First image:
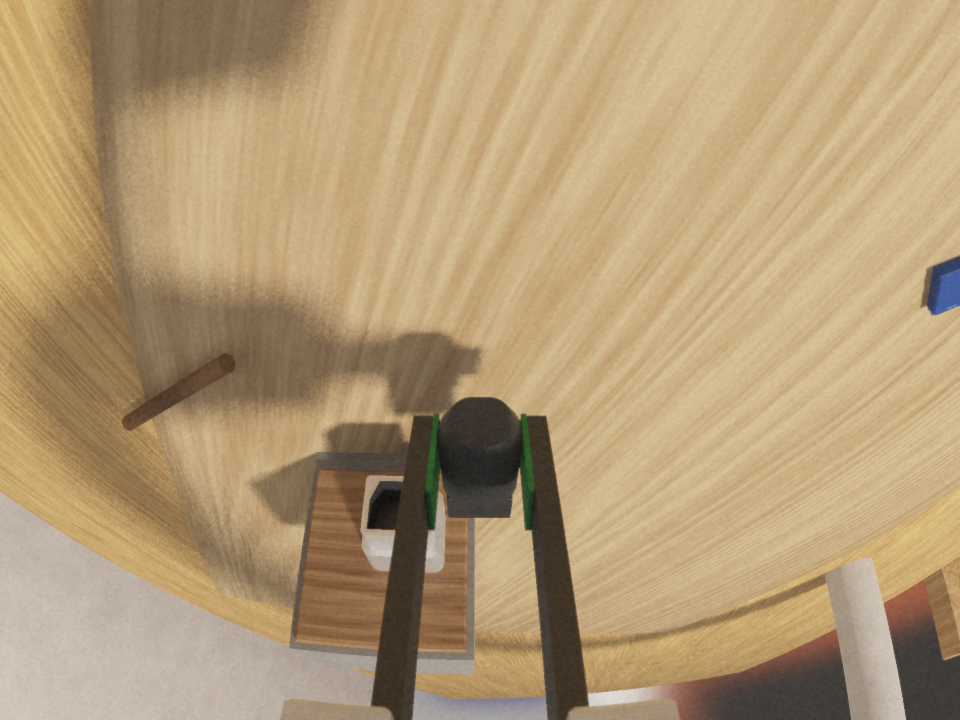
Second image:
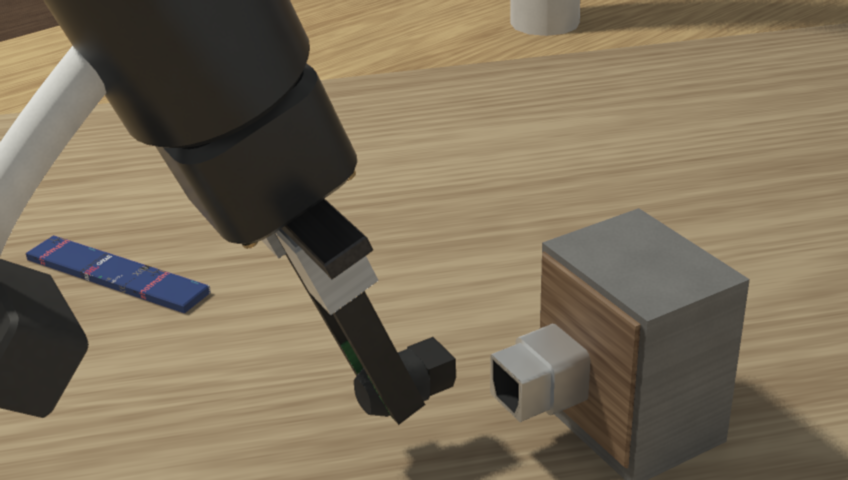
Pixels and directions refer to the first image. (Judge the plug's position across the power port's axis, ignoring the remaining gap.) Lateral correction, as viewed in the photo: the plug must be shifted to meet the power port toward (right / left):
Left
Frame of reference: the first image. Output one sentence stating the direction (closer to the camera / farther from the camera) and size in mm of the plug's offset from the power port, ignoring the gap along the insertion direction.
The plug is 5 mm closer to the camera.
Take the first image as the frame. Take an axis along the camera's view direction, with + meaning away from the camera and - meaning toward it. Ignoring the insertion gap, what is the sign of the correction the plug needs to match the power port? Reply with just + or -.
+
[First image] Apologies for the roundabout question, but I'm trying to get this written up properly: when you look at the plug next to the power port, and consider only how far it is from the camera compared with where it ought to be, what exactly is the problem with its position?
It's too close to the camera
